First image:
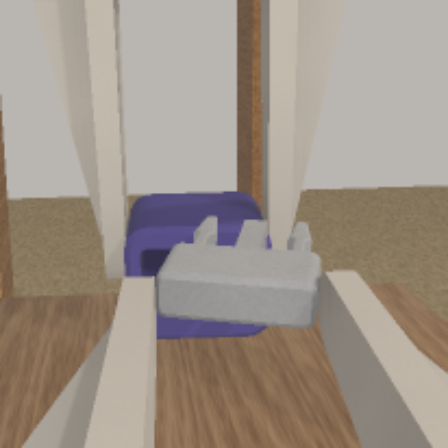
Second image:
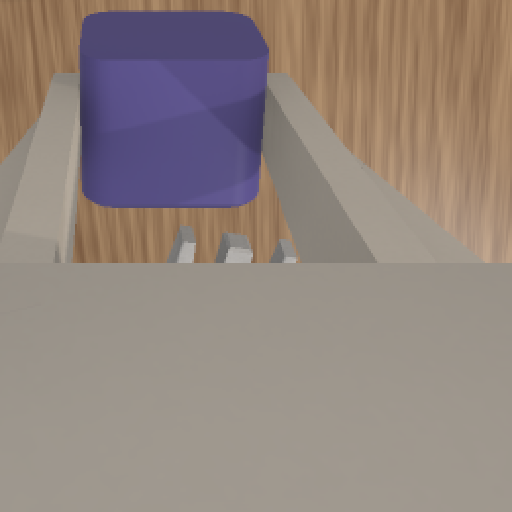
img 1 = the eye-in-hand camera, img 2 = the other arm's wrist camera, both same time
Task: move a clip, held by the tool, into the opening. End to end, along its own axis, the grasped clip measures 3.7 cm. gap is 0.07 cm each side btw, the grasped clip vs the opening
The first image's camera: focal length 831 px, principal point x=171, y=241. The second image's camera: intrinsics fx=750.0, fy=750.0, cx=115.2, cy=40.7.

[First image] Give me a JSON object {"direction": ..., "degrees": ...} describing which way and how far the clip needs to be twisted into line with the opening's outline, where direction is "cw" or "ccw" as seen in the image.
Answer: {"direction": "ccw", "degrees": 2}

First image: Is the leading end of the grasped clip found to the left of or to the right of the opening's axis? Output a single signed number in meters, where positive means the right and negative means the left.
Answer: +0.013

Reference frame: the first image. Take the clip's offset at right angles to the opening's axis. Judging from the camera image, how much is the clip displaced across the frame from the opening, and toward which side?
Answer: 13 mm toward the right

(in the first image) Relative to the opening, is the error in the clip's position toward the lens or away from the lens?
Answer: Toward the lens

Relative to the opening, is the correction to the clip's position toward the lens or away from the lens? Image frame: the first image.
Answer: Away from the lens

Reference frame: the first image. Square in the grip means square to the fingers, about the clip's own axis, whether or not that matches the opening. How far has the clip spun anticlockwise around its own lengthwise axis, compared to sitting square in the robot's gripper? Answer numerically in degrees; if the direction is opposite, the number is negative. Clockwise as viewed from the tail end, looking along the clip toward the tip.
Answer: -2

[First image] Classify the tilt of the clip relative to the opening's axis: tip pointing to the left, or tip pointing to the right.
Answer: Right

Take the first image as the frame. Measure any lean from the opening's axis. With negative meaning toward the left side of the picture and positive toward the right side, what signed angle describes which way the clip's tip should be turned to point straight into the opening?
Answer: -11°
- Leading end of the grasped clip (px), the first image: x=256, y=231
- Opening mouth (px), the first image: x=197, y=262
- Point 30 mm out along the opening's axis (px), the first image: x=201, y=319
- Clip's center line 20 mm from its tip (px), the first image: x=245, y=265
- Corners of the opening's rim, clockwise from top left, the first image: x=140, y=249, x=253, y=246, x=253, y=274, x=141, y=278
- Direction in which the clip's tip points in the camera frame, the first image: [0.19, -0.32, 0.93]
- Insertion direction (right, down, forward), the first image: [0.00, -0.31, 0.95]
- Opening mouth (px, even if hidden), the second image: x=167, y=188
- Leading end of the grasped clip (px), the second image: x=238, y=241
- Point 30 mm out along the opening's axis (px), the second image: x=164, y=321
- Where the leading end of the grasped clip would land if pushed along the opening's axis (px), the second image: x=240, y=213
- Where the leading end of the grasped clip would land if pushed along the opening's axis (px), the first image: x=253, y=223

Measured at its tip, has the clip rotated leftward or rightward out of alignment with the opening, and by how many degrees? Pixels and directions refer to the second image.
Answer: Rightward, 11°

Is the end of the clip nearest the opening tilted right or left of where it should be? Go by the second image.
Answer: right
